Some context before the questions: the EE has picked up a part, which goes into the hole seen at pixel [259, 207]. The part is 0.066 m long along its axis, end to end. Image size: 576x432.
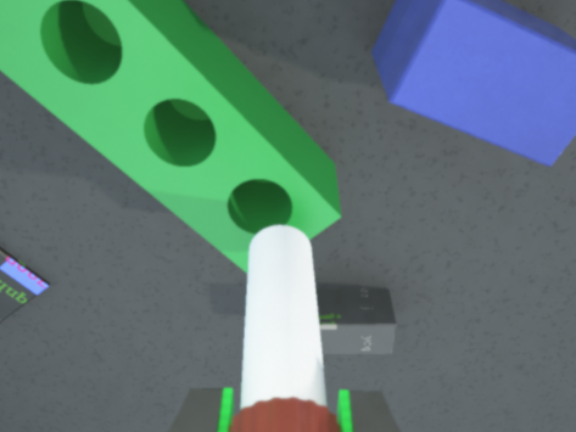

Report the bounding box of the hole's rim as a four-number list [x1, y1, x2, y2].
[227, 178, 292, 234]
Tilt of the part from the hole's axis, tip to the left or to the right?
left
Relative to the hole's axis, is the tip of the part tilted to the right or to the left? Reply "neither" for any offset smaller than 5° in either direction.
neither
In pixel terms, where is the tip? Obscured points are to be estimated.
(280, 249)
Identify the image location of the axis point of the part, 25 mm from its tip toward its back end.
(281, 311)
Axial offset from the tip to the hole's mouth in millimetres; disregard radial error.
7 mm
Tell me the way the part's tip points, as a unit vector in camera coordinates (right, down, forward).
[-0.02, -0.63, 0.78]
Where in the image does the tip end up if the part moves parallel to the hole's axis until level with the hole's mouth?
(280, 233)
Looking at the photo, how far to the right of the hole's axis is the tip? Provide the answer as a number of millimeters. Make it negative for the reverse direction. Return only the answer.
6
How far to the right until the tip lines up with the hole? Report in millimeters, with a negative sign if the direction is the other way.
-6
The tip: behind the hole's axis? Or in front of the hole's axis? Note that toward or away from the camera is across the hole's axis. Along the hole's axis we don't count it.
behind
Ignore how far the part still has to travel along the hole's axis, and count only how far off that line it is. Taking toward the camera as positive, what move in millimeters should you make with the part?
8 mm
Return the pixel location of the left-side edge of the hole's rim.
(227, 205)
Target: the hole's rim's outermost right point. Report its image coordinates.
(292, 210)
